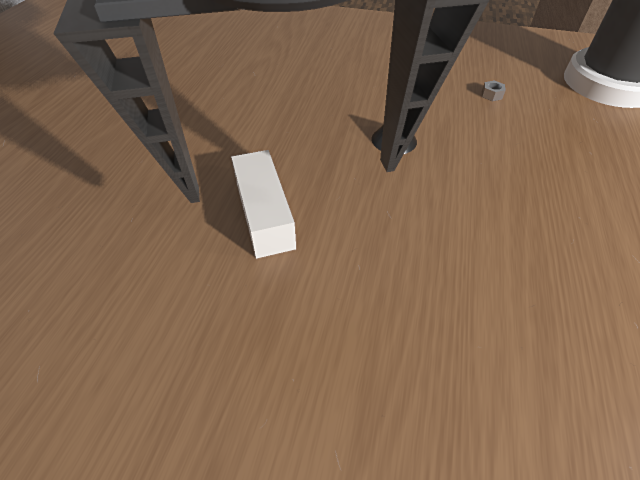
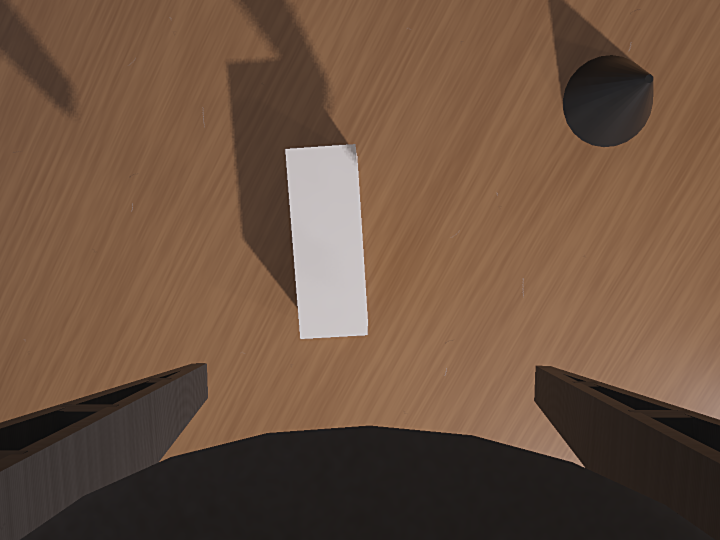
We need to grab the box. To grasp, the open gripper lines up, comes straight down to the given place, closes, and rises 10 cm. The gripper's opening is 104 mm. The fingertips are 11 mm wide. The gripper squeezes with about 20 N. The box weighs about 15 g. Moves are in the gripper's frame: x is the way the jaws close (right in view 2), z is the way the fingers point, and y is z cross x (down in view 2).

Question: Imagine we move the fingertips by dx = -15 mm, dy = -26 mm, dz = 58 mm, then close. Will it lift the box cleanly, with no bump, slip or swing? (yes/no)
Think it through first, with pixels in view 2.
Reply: Open fingertips: (223, 279) and (452, 280)
Their height above the table: 9 mm
Way in: clear.
The fingers overlap it by 18 mm from their tips.
Width at the pads: 28 mm
Once gripped, the pads press on it head-on.
Weight: about 15 g
Center of mass: (330, 242), 17 mm horizontally from the middle of where it's gripped
The pads can hold that.
Answer: yes

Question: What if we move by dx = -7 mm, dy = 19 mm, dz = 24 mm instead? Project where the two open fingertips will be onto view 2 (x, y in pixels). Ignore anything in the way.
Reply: (216, 407) and (488, 410)

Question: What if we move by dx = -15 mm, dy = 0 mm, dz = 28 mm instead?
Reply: (197, 354) and (467, 356)

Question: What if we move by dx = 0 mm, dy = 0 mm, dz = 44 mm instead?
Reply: (247, 344) and (493, 345)

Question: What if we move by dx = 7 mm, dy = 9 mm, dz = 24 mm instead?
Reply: (250, 380) and (526, 382)

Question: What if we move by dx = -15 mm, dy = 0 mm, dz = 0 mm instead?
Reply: (161, 380) and (487, 383)

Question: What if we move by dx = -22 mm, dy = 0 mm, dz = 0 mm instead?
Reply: (138, 380) and (463, 382)

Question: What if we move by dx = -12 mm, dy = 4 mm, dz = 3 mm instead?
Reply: (175, 388) and (492, 391)
